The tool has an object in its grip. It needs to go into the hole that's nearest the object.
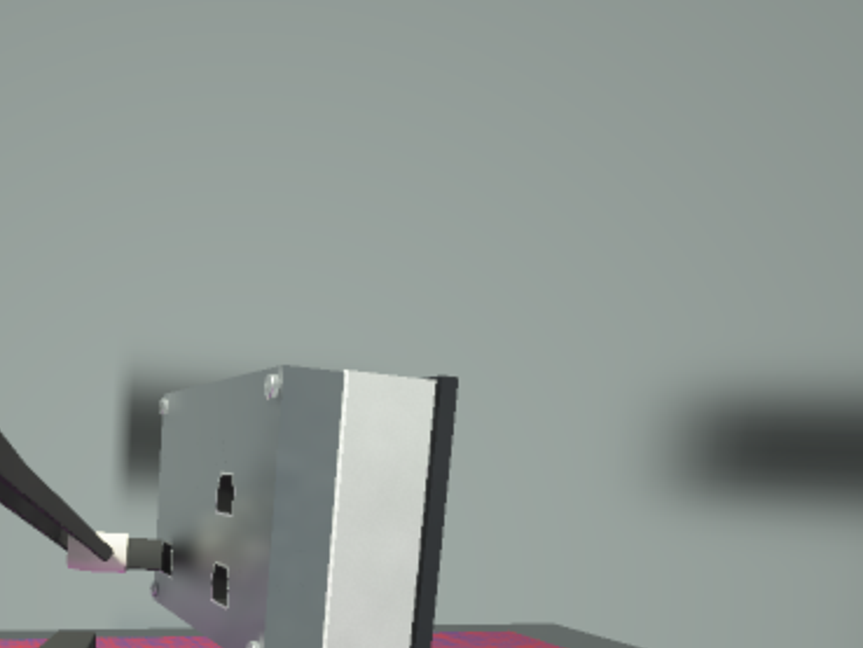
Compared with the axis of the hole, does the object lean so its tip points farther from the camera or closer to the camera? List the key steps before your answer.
If it were straight, the object would be seen about 75° from end-on
It's seen about 87° from end-on
Its rear end leans 87 - 75 = 12° farther from the camera, so its tip points closer to the camera
Answer: closer
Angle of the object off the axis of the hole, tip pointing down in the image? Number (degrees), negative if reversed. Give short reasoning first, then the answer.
Tip at [161, 555]
30 mm back along its center line: [87, 551]
If it were straight, that would be at [88, 553]
The difference has a component of 1.7 px up in the image
At about 2.48 px/mm, that's 1.7 / 2.48 = 0.7 mm
Its rear end leans asin(0.7 / 30) = 1° that way, so its tip points down in the image
Answer: +1
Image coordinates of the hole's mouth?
[167, 558]
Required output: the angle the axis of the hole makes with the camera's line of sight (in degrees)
75°
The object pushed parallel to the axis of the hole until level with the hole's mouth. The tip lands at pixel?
[165, 555]
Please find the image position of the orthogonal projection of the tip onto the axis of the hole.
[162, 558]
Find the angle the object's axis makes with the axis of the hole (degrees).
12°
